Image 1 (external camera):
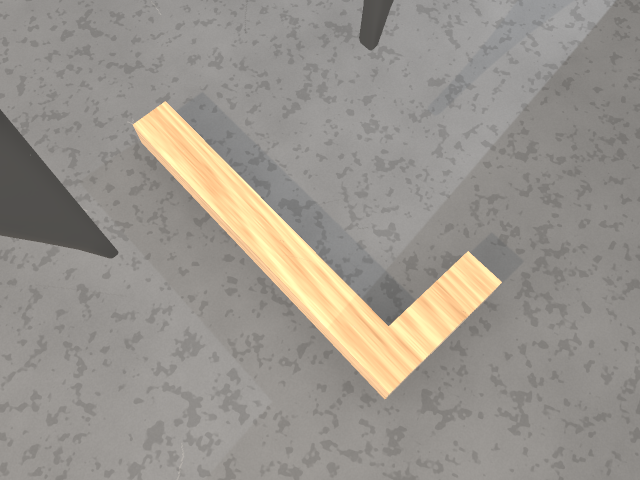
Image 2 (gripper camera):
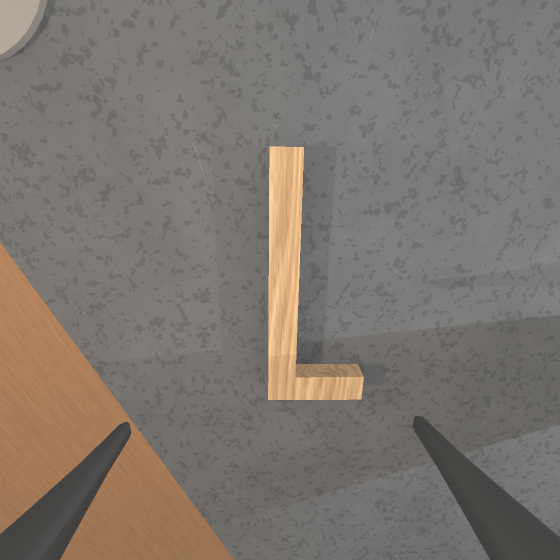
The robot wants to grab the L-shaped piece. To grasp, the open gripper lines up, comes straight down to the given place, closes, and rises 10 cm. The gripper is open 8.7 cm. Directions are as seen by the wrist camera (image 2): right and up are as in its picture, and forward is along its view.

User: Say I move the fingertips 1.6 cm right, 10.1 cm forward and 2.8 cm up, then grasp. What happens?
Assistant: It's held firmly, and lifts cleanly.
